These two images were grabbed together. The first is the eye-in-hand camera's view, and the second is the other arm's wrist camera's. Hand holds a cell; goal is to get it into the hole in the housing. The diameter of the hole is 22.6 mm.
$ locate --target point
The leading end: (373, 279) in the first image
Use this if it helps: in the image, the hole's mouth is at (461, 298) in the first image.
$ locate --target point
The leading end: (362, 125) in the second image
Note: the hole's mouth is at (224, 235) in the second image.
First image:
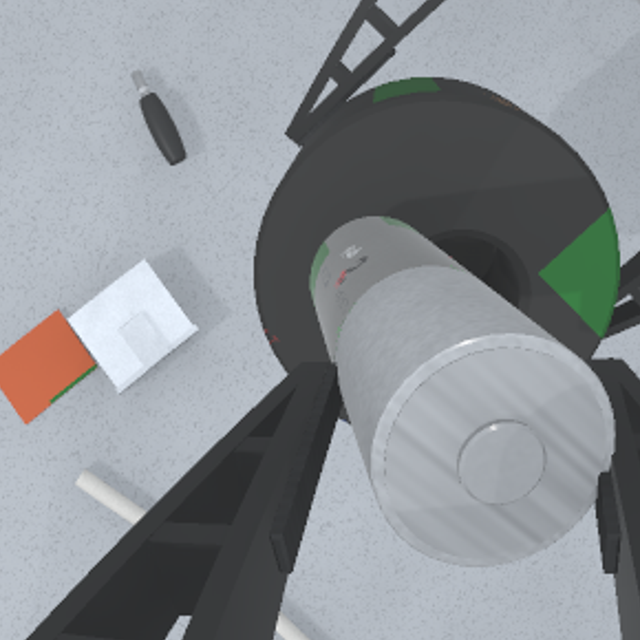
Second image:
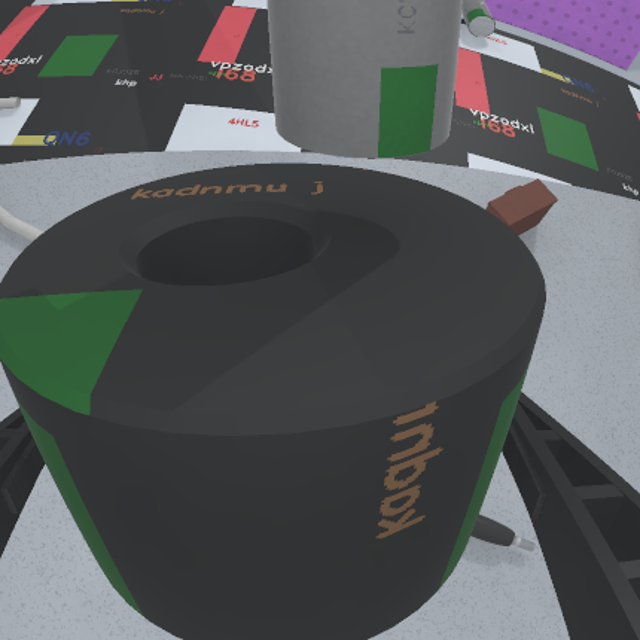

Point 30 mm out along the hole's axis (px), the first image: (480, 367)
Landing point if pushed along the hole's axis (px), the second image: (359, 219)
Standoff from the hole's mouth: 12.6 mm
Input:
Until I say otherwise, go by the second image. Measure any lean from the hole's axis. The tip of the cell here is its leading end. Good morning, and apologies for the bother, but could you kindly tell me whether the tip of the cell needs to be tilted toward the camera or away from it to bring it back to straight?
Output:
Toward
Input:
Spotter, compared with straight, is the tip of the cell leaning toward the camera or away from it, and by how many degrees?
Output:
Away from the camera, 11°
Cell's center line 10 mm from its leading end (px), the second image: (364, 47)
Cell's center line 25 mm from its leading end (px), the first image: (400, 318)
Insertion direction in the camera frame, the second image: [0.00, 0.76, 0.65]
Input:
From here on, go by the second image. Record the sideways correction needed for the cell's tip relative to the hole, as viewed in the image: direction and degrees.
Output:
Left, 2°
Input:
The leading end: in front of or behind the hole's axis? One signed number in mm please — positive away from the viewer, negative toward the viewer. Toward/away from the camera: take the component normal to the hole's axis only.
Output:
4.7
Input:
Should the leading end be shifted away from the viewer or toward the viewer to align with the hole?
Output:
Toward
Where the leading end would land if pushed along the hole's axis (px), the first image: (374, 257)
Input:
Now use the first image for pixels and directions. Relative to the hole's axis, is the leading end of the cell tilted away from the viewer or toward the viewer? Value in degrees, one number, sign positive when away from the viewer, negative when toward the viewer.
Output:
5
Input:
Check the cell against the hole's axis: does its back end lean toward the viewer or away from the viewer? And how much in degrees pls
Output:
5 degrees toward
